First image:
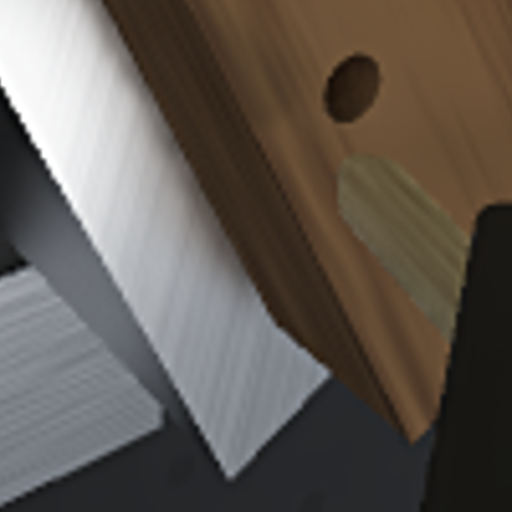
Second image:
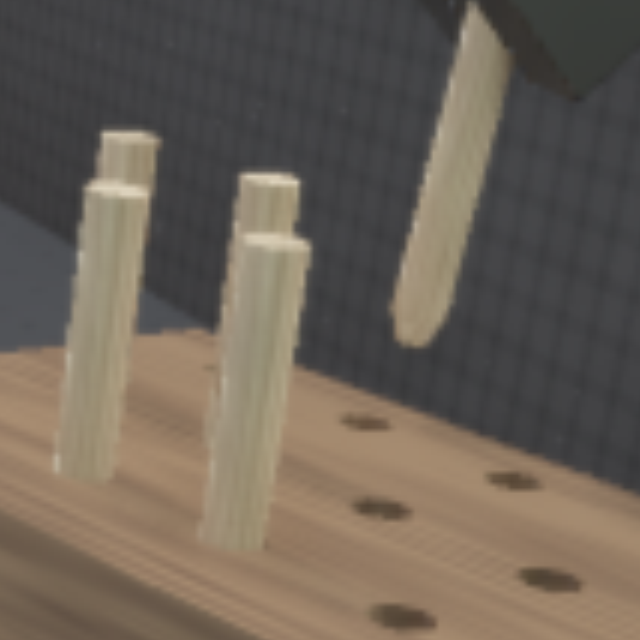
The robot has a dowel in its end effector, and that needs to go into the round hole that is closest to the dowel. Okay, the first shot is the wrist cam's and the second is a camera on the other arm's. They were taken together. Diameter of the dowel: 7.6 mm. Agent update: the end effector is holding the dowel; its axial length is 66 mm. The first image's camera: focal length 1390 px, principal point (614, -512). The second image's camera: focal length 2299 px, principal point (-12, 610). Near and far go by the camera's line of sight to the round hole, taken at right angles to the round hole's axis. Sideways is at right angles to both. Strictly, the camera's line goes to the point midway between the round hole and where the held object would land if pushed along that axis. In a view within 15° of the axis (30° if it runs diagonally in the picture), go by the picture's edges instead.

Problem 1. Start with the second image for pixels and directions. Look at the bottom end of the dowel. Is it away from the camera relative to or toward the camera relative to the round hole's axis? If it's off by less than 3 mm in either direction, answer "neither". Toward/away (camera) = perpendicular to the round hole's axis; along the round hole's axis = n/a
away
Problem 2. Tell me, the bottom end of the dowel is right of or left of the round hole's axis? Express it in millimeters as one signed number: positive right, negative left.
+4.5
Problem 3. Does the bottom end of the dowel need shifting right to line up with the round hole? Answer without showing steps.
no
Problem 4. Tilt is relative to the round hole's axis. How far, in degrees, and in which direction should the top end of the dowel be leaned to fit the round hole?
5° to the left
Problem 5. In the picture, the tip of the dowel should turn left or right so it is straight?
right
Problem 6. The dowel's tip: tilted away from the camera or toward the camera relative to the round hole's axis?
toward
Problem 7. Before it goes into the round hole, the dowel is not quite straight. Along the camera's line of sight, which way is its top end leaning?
Away from the camera
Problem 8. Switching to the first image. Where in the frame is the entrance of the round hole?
(352, 88)
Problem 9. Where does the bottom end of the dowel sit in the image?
(353, 171)
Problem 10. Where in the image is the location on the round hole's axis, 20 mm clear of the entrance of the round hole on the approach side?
(453, 147)
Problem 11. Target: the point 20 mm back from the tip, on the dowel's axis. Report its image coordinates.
(441, 268)
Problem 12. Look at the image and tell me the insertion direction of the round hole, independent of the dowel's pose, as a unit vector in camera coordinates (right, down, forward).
[-0.69, -0.01, 0.73]
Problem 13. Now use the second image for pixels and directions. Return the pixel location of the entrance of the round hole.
(364, 422)
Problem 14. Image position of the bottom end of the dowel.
(410, 343)
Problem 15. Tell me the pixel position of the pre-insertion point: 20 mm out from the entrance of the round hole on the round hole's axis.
(387, 283)
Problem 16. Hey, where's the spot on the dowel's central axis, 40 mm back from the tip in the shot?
(484, 57)
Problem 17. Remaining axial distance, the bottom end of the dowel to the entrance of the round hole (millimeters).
10.7 mm
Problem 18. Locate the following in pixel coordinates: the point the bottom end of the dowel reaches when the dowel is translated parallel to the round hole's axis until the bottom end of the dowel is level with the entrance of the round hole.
(398, 415)
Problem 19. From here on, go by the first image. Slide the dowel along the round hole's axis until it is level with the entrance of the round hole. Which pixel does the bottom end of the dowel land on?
(302, 137)
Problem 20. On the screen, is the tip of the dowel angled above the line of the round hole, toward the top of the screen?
Yes
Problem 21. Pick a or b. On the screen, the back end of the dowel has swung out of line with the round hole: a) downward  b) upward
a
